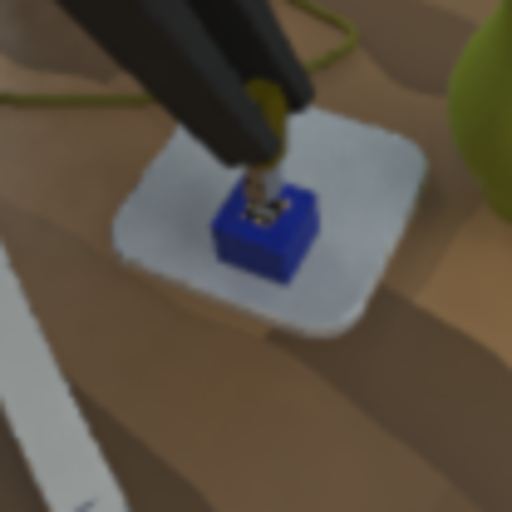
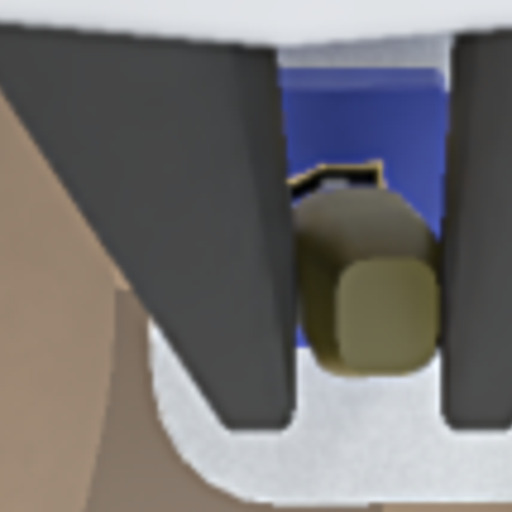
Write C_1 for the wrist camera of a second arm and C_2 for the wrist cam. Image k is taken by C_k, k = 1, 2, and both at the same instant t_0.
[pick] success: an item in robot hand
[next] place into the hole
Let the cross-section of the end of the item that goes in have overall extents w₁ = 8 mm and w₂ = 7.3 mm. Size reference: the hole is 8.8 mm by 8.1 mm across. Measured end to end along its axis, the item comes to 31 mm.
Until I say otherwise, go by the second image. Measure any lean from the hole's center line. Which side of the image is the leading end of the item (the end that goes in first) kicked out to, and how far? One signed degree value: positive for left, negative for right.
8.6°
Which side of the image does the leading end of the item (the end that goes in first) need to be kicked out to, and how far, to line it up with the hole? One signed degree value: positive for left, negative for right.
-8.6°
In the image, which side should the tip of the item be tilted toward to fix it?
Right
